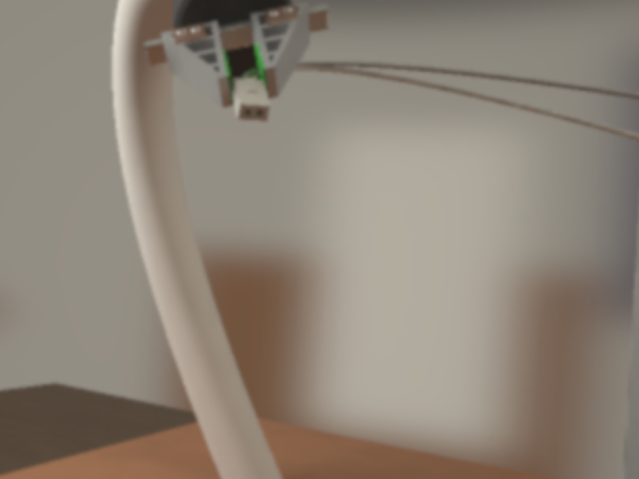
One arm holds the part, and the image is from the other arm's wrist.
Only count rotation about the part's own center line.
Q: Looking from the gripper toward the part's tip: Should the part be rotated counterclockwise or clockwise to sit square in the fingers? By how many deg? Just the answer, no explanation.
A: Clockwise, 17°
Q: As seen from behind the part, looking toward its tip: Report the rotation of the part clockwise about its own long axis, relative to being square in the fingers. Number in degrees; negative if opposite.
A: -17
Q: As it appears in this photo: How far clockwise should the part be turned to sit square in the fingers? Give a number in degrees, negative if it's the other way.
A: -17
